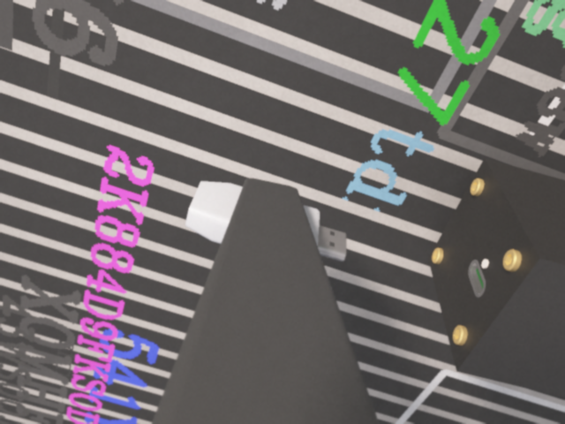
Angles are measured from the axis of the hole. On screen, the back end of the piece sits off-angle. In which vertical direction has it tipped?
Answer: Up
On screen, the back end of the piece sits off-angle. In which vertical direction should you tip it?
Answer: Down
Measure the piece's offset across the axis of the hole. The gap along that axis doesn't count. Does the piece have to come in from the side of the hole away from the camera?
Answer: No
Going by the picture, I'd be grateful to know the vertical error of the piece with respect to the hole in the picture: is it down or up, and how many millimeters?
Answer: Down, 1 mm
